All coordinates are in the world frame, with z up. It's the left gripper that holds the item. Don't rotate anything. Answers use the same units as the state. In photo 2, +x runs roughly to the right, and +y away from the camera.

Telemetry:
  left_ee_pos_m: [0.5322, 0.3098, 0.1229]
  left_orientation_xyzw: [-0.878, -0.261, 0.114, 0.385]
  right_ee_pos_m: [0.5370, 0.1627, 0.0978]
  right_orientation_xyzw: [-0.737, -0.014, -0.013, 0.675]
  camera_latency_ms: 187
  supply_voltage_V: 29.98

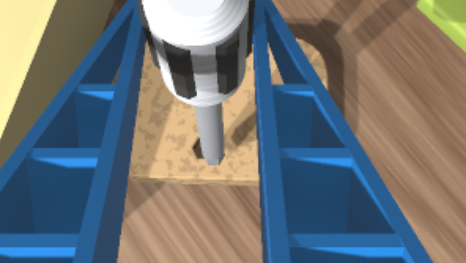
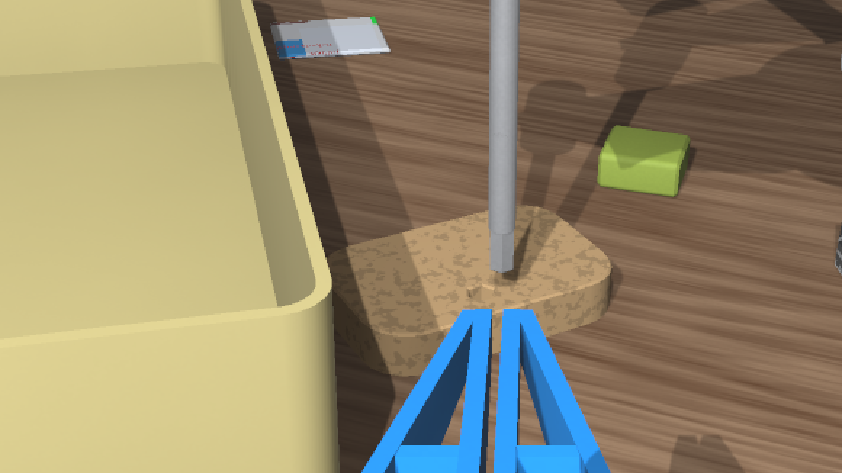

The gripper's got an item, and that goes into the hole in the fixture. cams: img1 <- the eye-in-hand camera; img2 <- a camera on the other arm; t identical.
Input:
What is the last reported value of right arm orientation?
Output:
[-0.737, -0.014, -0.013, 0.675]
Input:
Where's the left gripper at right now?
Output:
[0.5322, 0.3098, 0.1229]
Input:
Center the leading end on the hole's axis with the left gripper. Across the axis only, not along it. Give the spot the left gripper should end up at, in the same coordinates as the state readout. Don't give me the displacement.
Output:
[0.5279, 0.3114, 0.1229]
